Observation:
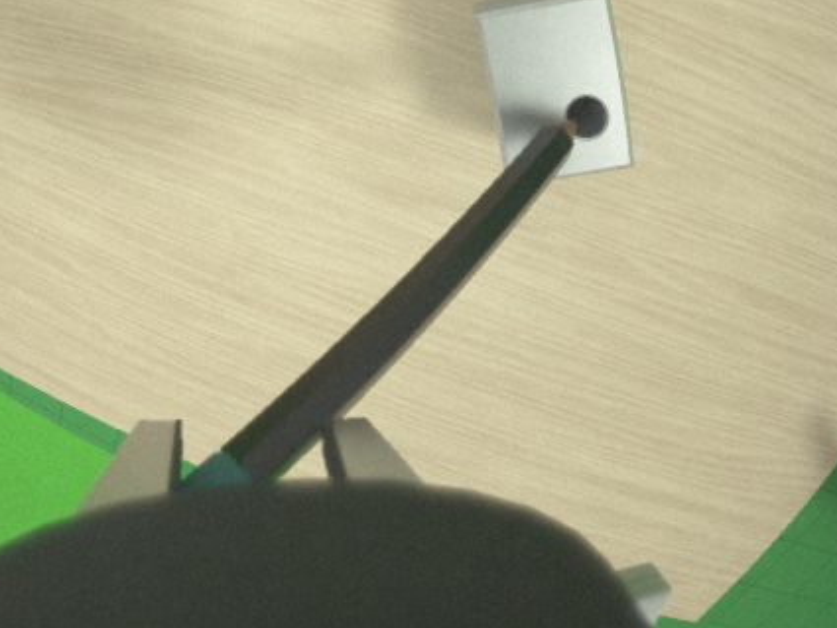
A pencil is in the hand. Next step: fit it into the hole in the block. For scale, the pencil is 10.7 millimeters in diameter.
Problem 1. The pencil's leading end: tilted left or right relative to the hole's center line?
right
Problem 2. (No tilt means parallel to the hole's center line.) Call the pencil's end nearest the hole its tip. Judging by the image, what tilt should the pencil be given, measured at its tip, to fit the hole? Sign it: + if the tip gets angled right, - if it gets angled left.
-26°
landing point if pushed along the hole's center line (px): [574, 119]
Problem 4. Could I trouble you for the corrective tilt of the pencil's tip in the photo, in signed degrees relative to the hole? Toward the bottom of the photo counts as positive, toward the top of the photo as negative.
+18°
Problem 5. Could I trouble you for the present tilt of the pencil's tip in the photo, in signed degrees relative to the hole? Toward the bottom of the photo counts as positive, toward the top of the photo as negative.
-18°
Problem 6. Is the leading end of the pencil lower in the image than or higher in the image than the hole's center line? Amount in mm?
lower, 0.7 mm
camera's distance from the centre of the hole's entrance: 18.8 cm
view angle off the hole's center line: 16°
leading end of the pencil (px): [574, 119]
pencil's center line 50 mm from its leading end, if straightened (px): [604, 179]
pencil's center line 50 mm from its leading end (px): [488, 222]
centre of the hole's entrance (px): [586, 118]
